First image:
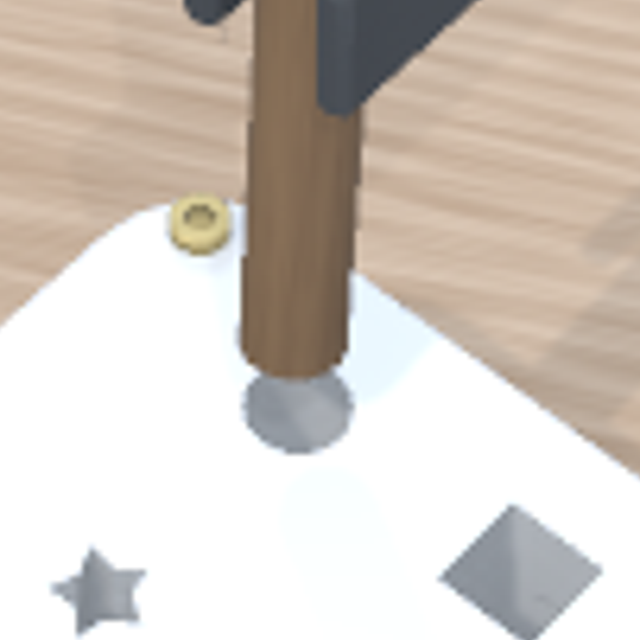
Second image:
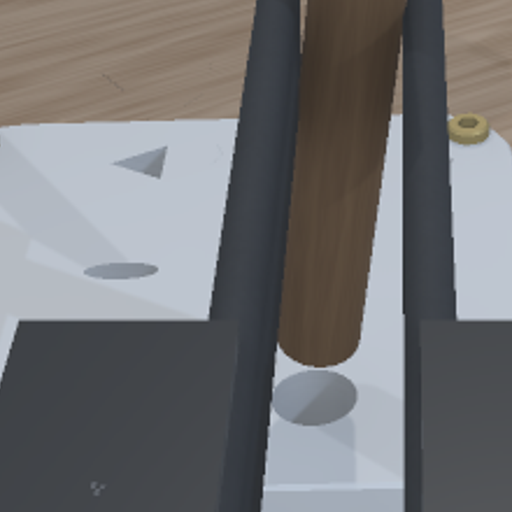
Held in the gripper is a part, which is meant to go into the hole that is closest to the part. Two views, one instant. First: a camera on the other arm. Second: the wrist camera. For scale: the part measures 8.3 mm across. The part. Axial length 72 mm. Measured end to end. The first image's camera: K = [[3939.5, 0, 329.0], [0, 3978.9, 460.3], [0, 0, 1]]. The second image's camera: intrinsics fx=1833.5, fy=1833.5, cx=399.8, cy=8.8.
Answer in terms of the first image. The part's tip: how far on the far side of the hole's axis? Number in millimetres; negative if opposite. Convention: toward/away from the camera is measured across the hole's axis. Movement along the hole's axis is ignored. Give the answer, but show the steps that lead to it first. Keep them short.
The first image: tip at [292, 347], hole at [298, 407]
The second image: tip at [317, 337], hole at [314, 397]
Let g be the gap along the axis, d the offset away from the first image's camera, and s the offset to the right in the first image
s ≈ -0.6 mm
In the first image it looks 4.5 mm out along the axis: 0.56 g + 0.83 d = 4.5
In the second image it looks 5.7 mm out along the axis: 0.77 g - 0.52 d - 0.36 s = 5.7
Solving: g = 7.4 mm, d = 0.4 mm
=> 0.4
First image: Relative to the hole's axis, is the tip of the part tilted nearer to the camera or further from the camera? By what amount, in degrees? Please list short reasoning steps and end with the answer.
Tip at [292, 347]
30 mm back along its center line: [312, 28]
If it were straight, that would be at [301, 99]
The difference has a component of 79.0 px further from the camera
At about 11.26 px/mm, that's 79.0 / 11.26 = 7.0 mm
Its back end leans asin(7.0 / 30) = 13° that way, so its tip points nearer to the camera
=> 13° nearer
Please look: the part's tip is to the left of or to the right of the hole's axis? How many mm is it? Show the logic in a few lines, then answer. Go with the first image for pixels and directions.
Tip at [292, 347], hole at [298, 407]
Gap along the axis ≈ 7.4 mm
Pushed straight in, it lands at [290, 402]
Its miss has a component of 7.3 px to the left
Scale that way ≈ 12.9 px/mm
Offset = 7.3 / 12.9 = 0.6 mm
=> 0.6 mm left
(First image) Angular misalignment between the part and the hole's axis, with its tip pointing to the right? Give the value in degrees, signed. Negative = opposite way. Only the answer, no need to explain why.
-1
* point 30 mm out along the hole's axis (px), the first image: [307, 169]
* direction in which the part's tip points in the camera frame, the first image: [-0.05, 0.73, 0.69]
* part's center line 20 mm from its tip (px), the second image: [334, 192]
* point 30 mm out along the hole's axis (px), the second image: [297, 141]
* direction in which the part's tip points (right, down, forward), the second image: [-0.11, 0.78, 0.62]
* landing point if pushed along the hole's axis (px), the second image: [321, 396]
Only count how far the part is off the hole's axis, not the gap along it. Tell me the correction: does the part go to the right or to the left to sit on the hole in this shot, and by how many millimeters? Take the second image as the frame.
To the left, 0.7 millimeters
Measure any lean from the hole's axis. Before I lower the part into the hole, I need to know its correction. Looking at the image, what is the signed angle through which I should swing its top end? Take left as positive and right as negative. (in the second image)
7°
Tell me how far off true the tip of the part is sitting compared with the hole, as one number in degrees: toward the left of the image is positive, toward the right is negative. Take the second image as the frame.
7°
